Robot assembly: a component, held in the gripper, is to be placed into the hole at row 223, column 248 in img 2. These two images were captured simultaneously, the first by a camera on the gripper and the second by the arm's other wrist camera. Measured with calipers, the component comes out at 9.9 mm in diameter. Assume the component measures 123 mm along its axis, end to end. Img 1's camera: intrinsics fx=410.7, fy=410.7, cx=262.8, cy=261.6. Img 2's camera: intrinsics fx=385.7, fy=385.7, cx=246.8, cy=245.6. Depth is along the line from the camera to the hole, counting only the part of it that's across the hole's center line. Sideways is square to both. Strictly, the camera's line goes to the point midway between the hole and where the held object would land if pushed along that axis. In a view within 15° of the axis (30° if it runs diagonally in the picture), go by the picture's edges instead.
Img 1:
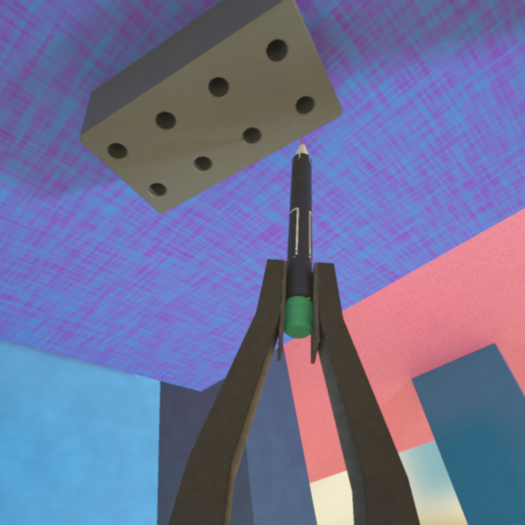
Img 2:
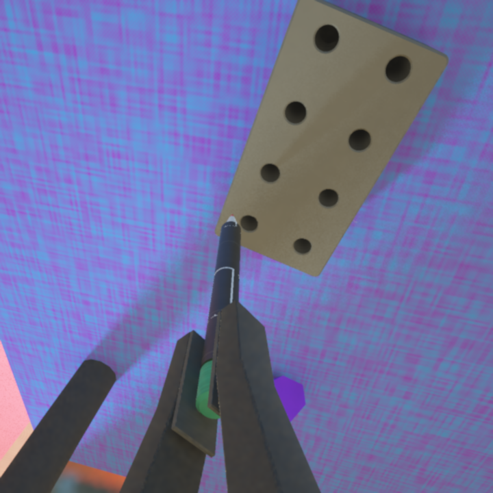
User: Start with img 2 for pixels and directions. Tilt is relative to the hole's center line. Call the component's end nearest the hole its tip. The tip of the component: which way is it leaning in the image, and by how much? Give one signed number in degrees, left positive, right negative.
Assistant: 9.1°
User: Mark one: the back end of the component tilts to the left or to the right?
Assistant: right
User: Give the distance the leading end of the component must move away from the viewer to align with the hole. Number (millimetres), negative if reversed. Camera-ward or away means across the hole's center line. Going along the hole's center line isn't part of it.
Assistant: 8.6
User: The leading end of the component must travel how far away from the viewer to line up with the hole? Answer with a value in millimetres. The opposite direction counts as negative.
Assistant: 8.6
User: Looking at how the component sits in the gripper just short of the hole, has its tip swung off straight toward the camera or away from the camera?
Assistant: Its tip has swung 9.4° away from the camera.
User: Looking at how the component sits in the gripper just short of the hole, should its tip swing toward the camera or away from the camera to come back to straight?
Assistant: Its tip should swing 9.4° toward the camera.
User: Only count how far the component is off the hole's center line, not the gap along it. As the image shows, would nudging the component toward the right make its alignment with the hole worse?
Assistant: No
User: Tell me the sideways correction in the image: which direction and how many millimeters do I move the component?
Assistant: Right, 10.3 mm
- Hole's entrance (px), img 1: (305, 105)
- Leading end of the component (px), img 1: (302, 141)
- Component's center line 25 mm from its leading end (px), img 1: (301, 167)
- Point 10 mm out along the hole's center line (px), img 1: (309, 115)
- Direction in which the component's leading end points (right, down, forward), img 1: [0.08, -0.72, 0.69]
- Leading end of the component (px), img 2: (232, 214)
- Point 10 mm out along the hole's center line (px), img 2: (245, 232)
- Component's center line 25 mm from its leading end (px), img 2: (230, 235)
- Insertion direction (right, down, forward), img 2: [0.21, -0.52, 0.83]
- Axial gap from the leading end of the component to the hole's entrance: 13.4 mm
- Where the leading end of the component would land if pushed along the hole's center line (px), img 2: (238, 204)
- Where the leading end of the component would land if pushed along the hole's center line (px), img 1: (297, 128)
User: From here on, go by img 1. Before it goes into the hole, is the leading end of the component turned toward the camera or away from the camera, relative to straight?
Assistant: away
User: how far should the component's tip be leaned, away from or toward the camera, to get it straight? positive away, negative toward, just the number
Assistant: -8.6°
